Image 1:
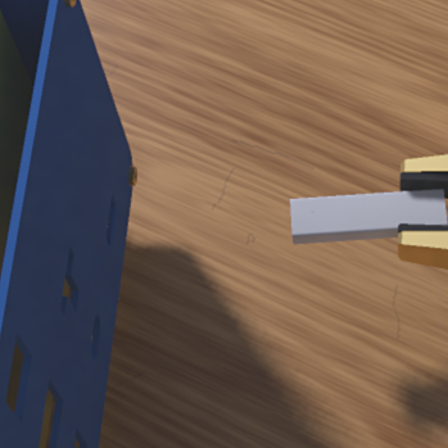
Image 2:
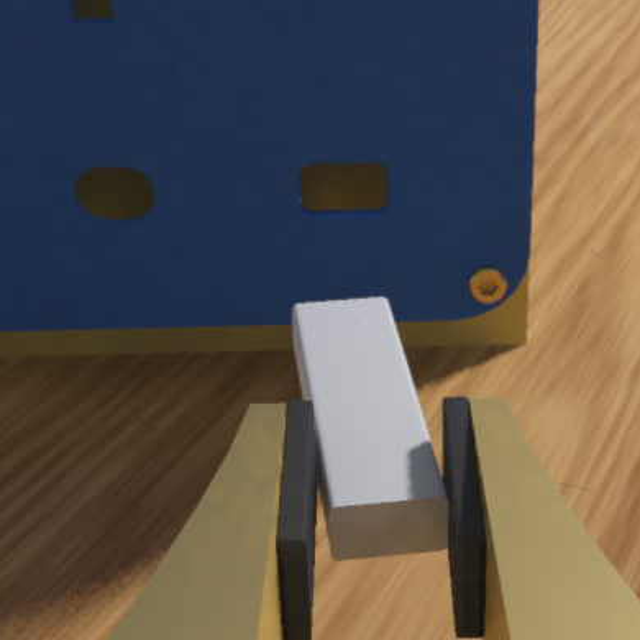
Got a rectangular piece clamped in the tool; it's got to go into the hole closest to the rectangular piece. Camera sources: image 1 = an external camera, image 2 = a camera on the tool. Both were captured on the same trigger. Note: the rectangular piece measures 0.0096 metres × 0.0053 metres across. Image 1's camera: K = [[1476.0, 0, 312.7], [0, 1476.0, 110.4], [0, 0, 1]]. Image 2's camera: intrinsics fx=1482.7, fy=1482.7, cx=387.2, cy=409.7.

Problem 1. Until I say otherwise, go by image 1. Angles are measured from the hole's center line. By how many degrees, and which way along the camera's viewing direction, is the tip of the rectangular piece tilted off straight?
3° toward the camera

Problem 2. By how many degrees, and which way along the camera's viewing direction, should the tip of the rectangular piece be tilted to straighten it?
3° away from the camera

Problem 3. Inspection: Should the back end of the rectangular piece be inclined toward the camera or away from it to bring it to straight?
The back end should be inclined 3° toward the camera.

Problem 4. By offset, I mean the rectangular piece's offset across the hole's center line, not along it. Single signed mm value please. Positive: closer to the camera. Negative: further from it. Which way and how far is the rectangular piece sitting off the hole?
2.7

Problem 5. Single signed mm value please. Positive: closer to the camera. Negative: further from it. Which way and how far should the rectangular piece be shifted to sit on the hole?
-2.7

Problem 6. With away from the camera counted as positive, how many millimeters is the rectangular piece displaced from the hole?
-2.7 mm

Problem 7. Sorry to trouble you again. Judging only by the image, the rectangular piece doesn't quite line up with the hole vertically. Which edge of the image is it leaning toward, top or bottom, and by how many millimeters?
Top, 1.4 mm

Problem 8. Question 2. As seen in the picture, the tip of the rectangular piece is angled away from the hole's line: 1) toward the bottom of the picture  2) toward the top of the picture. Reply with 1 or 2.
1

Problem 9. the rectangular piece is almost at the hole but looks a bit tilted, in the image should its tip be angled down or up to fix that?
its tip should be angled up.
